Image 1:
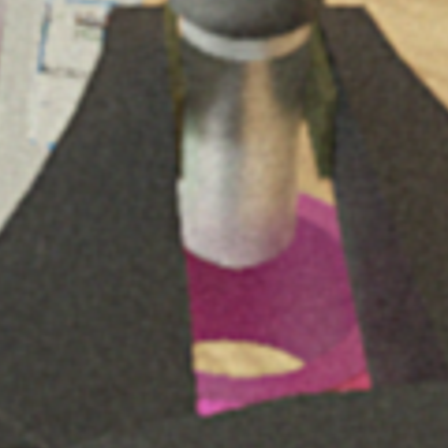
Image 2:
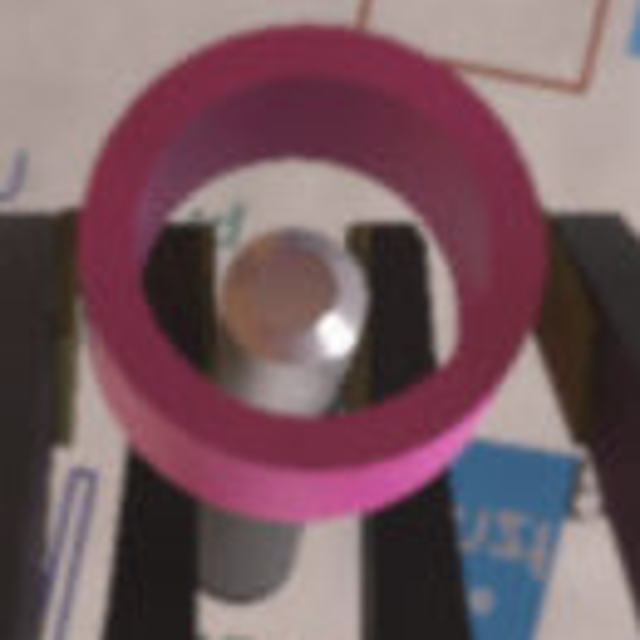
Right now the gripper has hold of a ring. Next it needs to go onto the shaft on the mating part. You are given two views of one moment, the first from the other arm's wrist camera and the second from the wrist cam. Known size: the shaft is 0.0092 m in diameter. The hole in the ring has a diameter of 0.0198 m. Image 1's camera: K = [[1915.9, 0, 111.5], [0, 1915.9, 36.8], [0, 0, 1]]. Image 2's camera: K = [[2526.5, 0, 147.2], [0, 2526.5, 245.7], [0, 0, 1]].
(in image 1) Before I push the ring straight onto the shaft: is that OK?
Yes. It's lined up and straight, so slide it straight on.
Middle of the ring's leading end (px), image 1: [237, 284]
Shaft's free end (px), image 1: [234, 242]
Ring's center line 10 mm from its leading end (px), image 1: [232, 376]
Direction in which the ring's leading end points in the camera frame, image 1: [0.00, -0.82, -0.57]
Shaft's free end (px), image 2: [295, 289]
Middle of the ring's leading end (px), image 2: [295, 313]
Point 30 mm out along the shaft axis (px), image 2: [329, 136]
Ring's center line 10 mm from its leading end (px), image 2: [305, 269]
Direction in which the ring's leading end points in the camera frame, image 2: [0.00, 0.28, 0.96]
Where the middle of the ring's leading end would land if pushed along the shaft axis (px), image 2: [293, 322]
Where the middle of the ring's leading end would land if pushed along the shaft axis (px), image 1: [238, 261]
